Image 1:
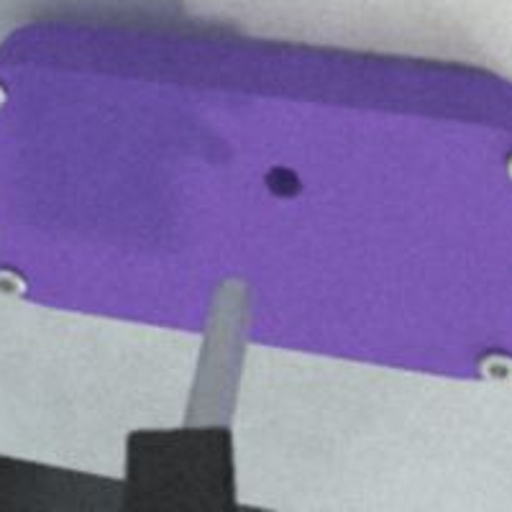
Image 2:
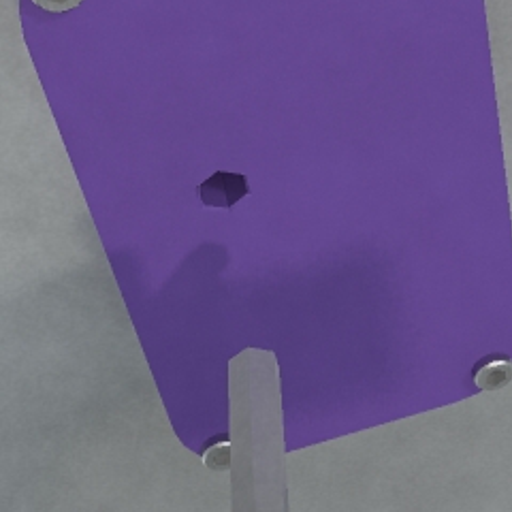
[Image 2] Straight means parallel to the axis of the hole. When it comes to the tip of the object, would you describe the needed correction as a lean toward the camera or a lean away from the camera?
Toward
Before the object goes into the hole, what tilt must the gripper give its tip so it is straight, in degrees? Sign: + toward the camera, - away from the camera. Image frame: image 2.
+4°
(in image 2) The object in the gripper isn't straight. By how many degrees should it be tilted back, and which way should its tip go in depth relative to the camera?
4°, tip toward the camera
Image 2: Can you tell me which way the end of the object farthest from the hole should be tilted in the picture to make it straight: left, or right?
Right
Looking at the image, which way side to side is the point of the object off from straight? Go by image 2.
Right
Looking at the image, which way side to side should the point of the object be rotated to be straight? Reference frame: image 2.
Left
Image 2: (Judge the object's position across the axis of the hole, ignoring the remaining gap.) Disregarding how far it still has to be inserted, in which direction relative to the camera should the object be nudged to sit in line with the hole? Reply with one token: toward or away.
toward
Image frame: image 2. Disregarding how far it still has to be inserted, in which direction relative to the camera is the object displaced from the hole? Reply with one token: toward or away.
away
